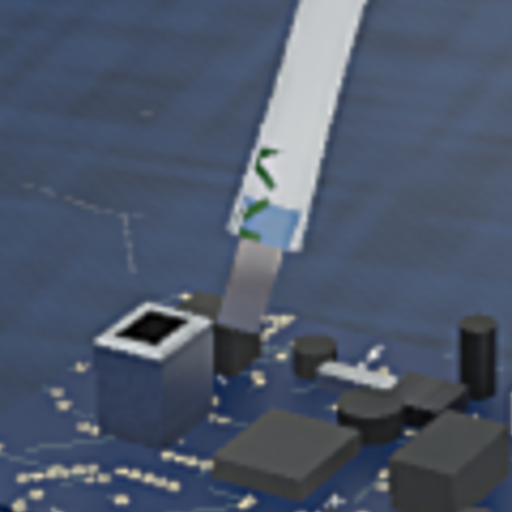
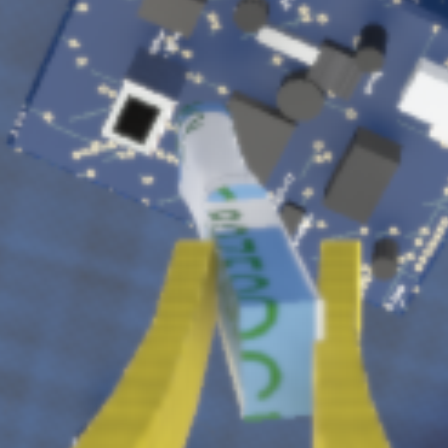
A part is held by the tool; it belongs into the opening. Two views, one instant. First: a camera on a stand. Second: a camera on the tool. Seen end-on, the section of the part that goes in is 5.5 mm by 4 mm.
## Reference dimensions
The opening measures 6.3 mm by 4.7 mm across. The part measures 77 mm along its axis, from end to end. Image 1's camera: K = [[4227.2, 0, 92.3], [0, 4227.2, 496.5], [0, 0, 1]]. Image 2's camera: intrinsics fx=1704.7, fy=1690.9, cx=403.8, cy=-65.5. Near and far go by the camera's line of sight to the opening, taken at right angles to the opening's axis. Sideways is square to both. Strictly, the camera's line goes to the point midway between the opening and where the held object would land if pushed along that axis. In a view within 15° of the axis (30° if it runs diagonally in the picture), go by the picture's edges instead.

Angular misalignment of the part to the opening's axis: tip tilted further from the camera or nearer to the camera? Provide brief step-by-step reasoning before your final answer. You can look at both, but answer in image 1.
If it were straight, the part would be seen about 63° from end-on
It's seen about 77° from end-on
Its back end leans 77 - 63 = 14° further from the camera, so its tip points nearer to the camera
Answer: nearer
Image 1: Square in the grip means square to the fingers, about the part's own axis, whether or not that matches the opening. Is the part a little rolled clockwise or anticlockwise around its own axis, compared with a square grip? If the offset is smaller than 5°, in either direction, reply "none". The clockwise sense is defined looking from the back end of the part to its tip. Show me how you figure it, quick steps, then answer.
Across its tip, its midline runs from x=218, y=316 to x=260, y=328
Square in the fingers, that would run from x=218, y=316 to x=260, y=329
So it's rolled about 1° anticlockwise
Answer: none
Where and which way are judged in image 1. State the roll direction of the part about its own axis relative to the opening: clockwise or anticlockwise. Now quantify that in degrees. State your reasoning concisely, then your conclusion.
Across its tip, its midline runs from x=218, y=316 to x=260, y=328
Matched to the opening, that would run from x=221, y=315 to x=257, y=330
So it's rolled about 26° anticlockwise
Answer: anticlockwise, 26°
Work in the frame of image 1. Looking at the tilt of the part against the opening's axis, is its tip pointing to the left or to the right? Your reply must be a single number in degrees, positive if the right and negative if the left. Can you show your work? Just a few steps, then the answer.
Tip at x=239, y=322
20 mm back along its center line: x=299, y=115
If it were straight, that would be at x=234, y=123
The difference has a component of 65.8 px to the right
At about 11.11 px/mm, that's 65.8 / 11.11 = 5.9 mm
Its back end leans asin(5.9 / 20) = 17° that way, so its tip points to the left
Answer: -17
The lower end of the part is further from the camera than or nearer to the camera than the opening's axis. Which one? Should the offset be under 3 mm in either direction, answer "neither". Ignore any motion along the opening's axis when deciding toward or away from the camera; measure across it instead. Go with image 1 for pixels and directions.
neither
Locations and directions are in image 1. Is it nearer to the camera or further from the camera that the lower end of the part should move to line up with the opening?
further
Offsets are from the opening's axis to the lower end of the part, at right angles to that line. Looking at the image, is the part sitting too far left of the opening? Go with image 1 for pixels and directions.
No
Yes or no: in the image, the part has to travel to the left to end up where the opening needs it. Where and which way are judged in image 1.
Yes
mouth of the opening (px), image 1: x=152, y=327
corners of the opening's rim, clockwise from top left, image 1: x=113, y=335, x=149, y=308, x=192, y=319, x=156, y=346
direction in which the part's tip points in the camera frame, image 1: [-0.26, 0.93, 0.27]
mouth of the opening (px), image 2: x=136, y=120
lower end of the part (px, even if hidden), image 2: x=198, y=135
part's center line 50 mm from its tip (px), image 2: x=244, y=258
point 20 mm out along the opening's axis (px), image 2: x=100, y=203
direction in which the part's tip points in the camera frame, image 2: [-0.21, -0.13, 0.97]
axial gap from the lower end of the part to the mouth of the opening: 1.3 mm
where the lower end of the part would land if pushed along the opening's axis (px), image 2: x=200, y=130
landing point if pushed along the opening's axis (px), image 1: x=239, y=335
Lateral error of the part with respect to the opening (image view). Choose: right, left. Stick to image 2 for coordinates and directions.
Right
